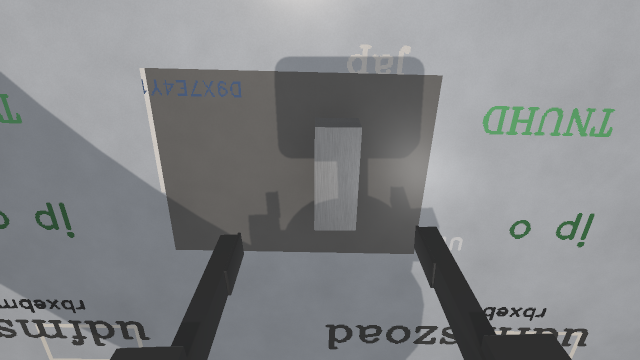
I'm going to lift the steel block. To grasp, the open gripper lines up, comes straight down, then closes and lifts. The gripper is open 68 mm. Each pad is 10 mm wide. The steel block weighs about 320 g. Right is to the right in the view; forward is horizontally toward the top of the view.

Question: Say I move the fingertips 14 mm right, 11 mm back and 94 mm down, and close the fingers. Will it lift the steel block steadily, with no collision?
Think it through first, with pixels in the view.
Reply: Open fingertips: [293, 173] and [398, 169]
Their height above the table: 11 mm
Way in: clear.
The fingers overlap it by 10 mm from their tips.
Width at the pads: 27 mm
Once gripped, the pads press on it head-on.
Weight: about 320 g
Center of mass: [335, 175], 3 mm horizontally from the middle of where it's gripped
The pads can hold that.
Answer: Yes
